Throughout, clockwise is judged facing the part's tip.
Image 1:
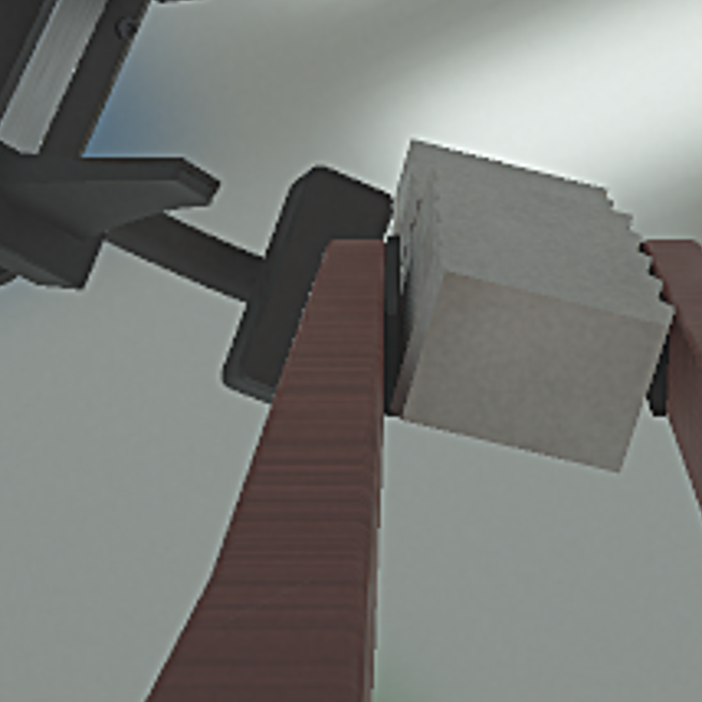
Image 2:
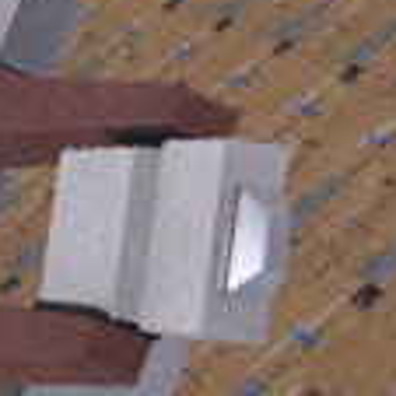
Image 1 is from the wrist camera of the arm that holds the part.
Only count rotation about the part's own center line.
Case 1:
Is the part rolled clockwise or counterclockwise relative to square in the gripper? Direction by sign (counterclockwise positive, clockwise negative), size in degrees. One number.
15
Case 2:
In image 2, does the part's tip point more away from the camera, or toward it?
Toward
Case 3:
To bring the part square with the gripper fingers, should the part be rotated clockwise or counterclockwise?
Clockwise
